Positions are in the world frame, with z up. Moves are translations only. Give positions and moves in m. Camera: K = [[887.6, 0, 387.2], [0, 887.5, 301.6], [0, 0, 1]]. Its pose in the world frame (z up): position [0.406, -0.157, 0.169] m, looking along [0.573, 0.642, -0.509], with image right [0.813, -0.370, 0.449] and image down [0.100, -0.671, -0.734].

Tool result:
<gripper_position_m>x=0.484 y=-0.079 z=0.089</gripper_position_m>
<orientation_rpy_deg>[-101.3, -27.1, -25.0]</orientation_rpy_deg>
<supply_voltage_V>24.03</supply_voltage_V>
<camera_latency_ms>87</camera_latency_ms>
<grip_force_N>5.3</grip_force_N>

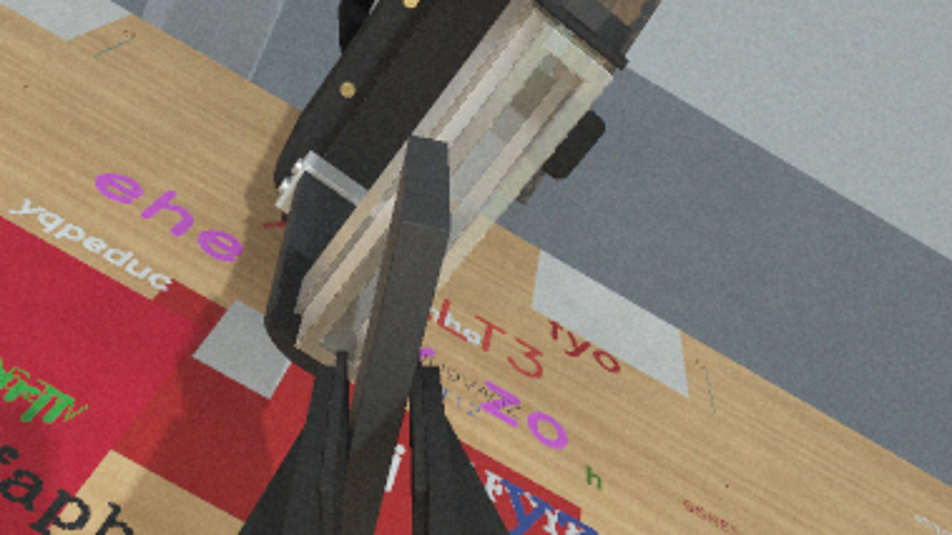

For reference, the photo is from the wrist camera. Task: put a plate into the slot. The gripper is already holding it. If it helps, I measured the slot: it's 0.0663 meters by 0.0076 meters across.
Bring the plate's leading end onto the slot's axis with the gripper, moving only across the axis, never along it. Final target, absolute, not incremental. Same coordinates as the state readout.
x=0.487 y=-0.078 z=0.106
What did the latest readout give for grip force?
5.3 N
